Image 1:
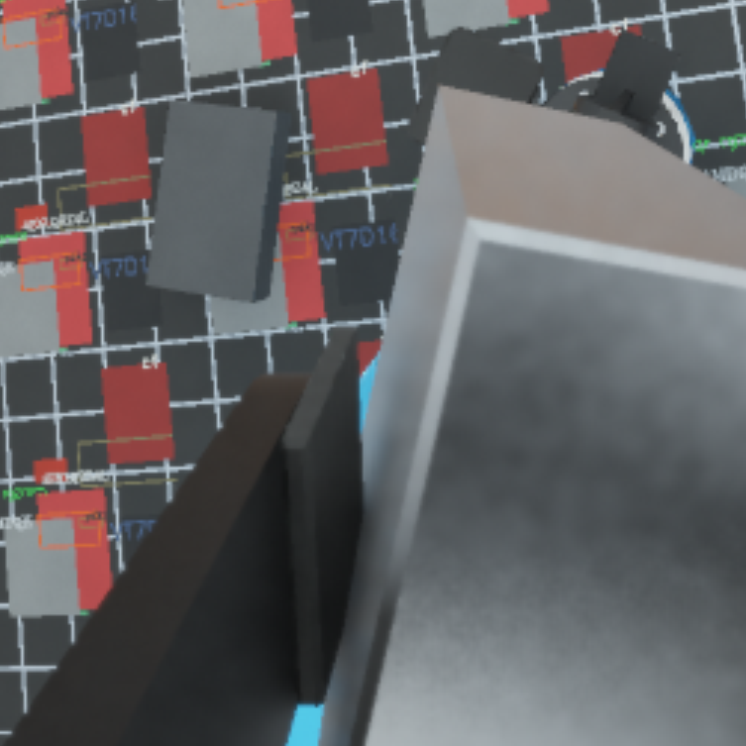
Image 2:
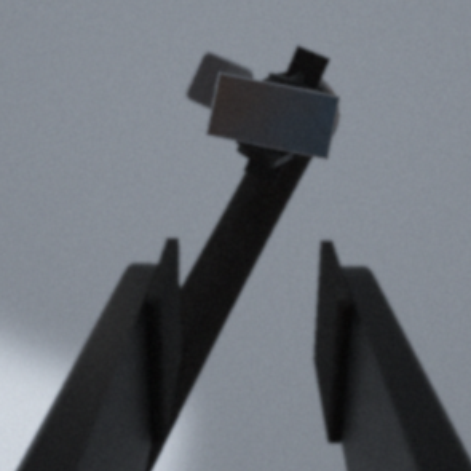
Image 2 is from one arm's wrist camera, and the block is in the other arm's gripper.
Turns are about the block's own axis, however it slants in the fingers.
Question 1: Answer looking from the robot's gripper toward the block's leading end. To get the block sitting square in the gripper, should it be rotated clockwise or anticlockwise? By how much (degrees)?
11.9° anticlockwise
